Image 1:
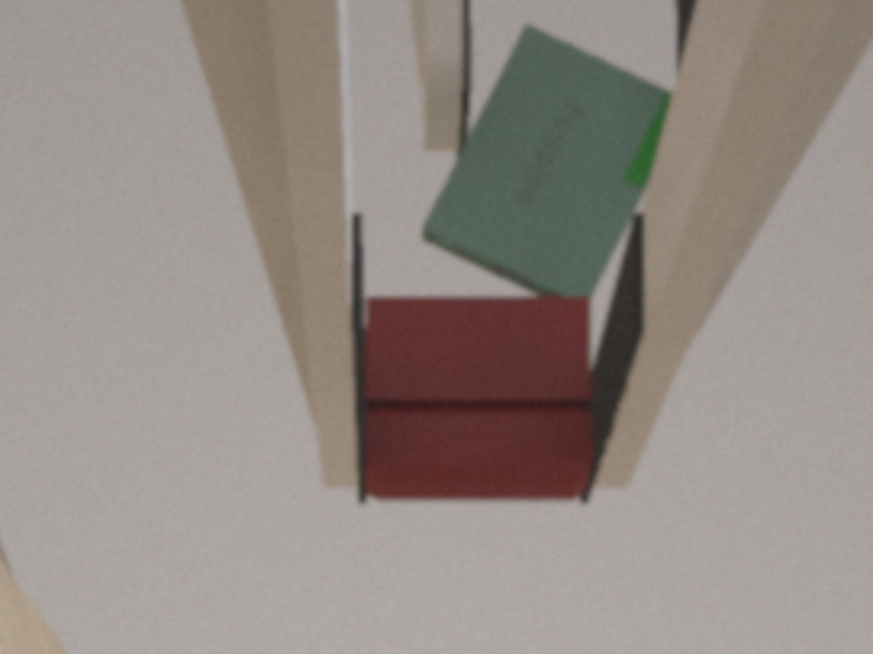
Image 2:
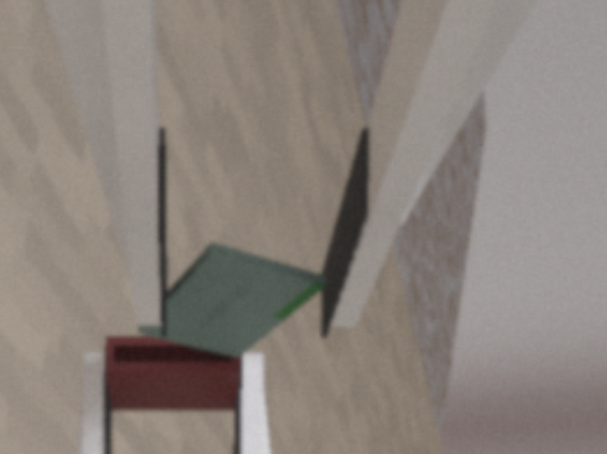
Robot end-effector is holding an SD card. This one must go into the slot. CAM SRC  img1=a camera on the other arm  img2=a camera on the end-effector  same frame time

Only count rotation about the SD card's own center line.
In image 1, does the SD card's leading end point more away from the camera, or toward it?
Toward

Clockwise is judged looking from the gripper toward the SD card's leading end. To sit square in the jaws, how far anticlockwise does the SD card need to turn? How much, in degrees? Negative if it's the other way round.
-0.2
